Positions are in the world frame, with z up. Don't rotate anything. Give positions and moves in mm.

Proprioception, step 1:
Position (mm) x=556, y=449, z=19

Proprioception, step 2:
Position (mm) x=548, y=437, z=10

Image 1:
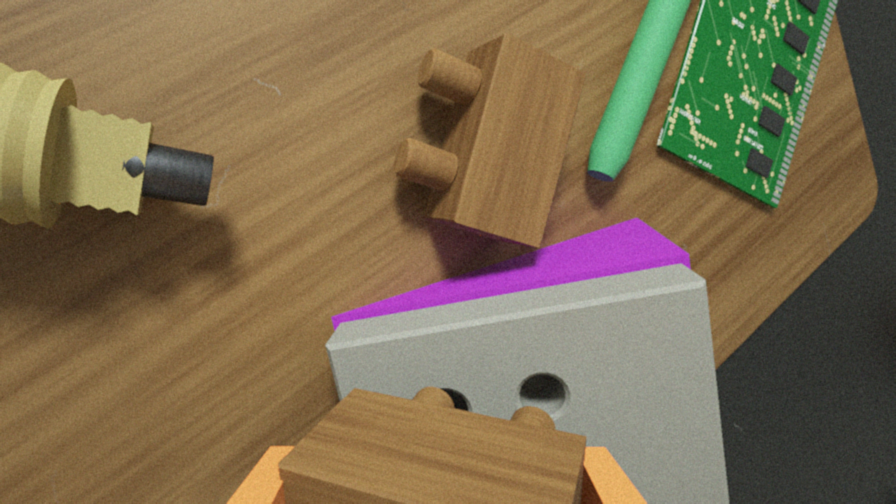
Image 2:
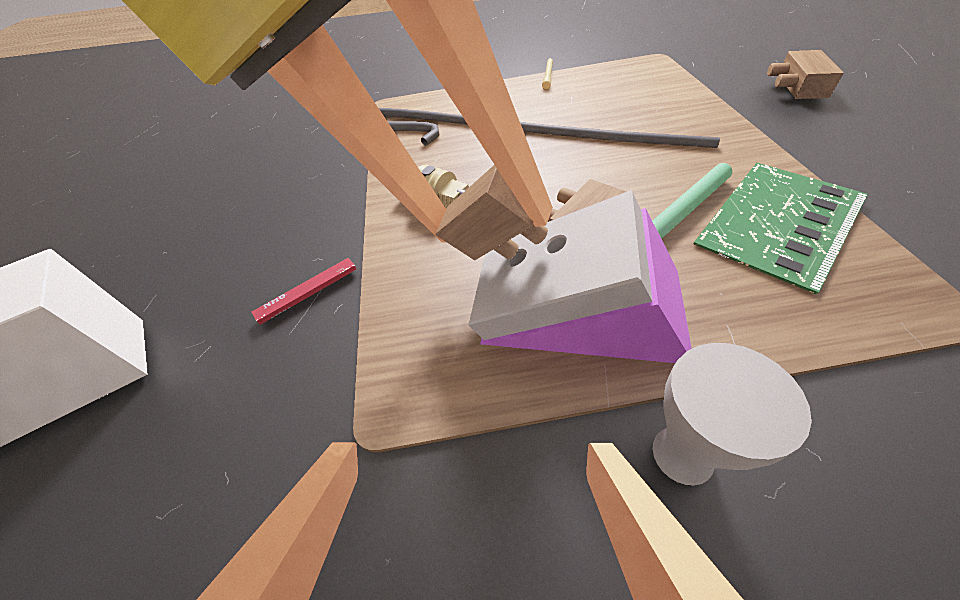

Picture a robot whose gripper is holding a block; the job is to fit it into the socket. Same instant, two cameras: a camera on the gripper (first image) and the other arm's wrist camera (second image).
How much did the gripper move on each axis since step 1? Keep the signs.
x=-8, y=-12, z=-9
